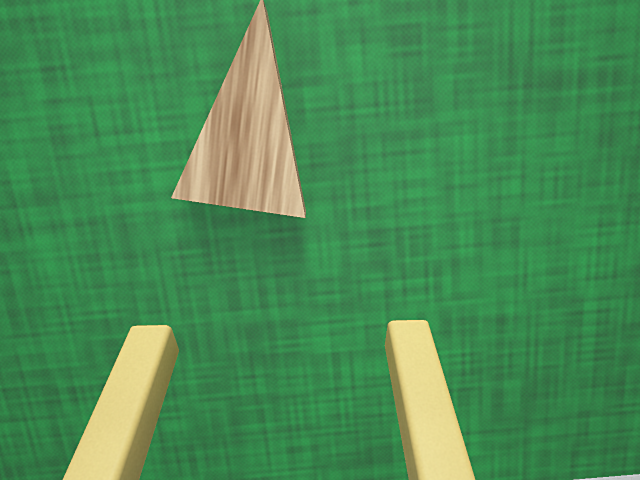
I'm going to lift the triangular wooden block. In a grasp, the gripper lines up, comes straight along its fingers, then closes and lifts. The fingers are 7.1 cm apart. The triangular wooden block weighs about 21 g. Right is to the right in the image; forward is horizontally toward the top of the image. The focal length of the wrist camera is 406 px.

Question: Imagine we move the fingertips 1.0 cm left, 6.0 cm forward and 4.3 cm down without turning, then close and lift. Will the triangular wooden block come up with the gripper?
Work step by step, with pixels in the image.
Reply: Open fingertips: (175, 155) and (348, 153)
Their height above the table: 0.7 cm
Way in: clear.
The fingers overlap it by 1.4 cm from their tips.
Width at the pads: 4.5 cm
Once gripped, the pads press on it about 20° from head-on.
Weight: about 21 g
Center of mass: (249, 142)
The pads can hold that.
Answer: Yes.

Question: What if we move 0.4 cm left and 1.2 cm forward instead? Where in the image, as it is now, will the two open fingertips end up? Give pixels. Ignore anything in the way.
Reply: (160, 305) and (373, 301)

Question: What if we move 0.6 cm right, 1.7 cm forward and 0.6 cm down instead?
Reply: (195, 282) and (400, 278)
